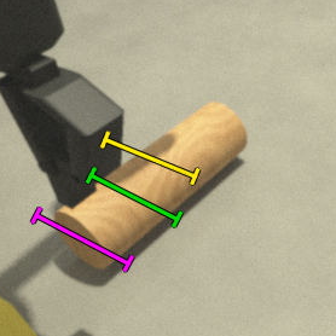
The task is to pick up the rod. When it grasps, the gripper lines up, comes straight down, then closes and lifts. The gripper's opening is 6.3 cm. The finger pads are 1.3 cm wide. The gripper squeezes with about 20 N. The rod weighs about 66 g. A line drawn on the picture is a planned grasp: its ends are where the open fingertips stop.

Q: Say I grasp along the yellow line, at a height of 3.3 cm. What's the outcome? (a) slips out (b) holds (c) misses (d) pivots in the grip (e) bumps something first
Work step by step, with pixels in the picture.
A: Open fingertips: (105, 139) and (194, 176)
Way in: clear.
The fingers overlap it by 0.3 cm from their tips.
They meet a corner or a slope.
That's too steep for friction to hold.
Answer: a
